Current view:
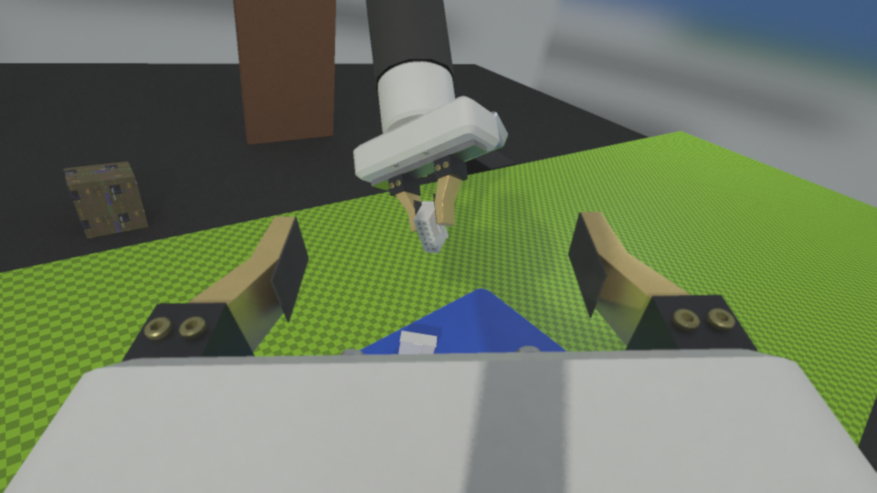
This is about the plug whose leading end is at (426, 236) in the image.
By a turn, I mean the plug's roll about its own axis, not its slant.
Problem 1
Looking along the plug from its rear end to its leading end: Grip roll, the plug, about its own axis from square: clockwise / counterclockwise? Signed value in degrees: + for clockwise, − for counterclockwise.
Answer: -18.3

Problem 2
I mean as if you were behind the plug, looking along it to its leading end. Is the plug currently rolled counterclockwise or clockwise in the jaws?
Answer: Counterclockwise

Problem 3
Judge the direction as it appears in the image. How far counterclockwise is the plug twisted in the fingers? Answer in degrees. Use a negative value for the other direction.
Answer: -18.3
